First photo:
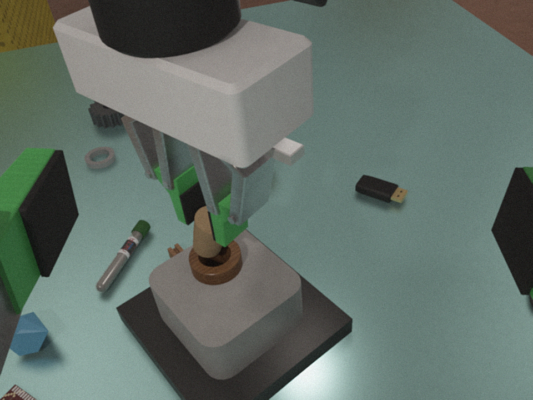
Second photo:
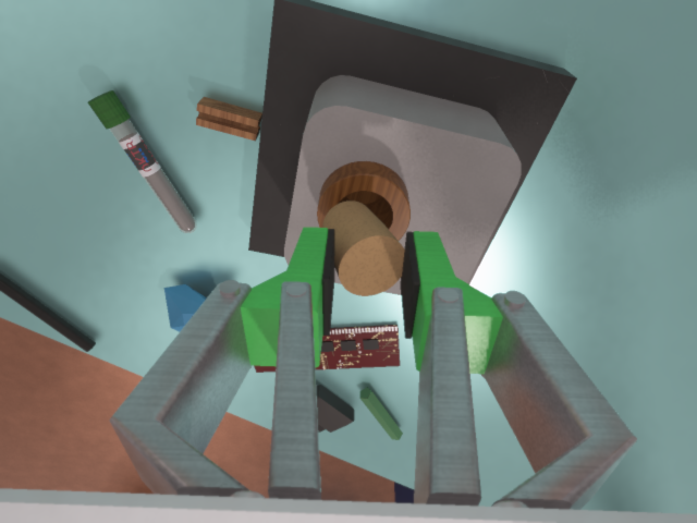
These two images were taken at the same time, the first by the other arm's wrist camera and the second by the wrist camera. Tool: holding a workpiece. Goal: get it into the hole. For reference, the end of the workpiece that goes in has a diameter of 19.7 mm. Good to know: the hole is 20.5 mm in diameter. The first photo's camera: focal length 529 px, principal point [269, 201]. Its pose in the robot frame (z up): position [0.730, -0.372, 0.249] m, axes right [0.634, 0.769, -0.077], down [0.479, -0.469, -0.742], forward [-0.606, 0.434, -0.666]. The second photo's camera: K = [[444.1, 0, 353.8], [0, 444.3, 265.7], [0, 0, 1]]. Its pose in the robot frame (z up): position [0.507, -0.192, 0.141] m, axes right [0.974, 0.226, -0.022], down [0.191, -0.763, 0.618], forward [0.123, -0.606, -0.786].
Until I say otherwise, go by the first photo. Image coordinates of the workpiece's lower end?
[206, 245]
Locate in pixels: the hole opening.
[214, 254]
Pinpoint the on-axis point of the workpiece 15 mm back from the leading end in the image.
[210, 231]
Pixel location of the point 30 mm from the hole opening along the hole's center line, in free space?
[207, 219]
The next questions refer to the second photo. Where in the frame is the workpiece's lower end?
[347, 224]
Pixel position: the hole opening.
[363, 217]
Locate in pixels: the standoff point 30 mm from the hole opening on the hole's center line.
[363, 271]
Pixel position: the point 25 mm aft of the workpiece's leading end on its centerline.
[371, 263]
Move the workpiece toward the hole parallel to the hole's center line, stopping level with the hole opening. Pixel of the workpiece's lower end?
[348, 217]
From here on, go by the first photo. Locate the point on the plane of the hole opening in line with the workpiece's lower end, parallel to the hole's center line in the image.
[208, 250]
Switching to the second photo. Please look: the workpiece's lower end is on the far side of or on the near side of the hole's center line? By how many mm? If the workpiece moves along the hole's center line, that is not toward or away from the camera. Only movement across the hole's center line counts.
0 mm
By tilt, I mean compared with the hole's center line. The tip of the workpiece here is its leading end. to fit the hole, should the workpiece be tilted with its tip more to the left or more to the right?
right
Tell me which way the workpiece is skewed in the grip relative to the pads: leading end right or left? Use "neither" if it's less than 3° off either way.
Left
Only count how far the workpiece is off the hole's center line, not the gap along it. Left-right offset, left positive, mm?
5 mm
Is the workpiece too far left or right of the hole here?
left
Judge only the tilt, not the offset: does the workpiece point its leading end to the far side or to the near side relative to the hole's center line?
Far side
